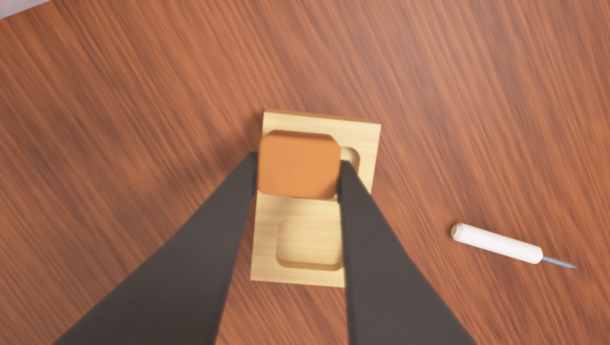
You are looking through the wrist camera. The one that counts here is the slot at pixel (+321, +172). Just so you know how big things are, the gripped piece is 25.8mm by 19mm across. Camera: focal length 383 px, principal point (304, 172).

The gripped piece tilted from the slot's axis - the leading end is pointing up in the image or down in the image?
down
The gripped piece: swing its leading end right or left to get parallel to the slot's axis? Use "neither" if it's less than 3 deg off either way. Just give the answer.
neither
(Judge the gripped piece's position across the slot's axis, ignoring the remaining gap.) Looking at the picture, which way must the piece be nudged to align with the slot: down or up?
Down
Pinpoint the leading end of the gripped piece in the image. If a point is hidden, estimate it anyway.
(299, 156)
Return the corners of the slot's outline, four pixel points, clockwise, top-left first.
(287, 140), (362, 147), (354, 203), (281, 196)
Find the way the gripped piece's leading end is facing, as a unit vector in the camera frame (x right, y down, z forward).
[0.00, -0.18, 0.98]
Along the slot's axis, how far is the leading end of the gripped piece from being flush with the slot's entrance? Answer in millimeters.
Unclear from nearly end-on: probably 0 to 9 mm. A side view would help.
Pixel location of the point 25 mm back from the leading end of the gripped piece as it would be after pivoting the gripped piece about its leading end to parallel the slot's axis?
(301, 170)
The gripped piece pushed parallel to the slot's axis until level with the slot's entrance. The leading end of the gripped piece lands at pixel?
(299, 153)
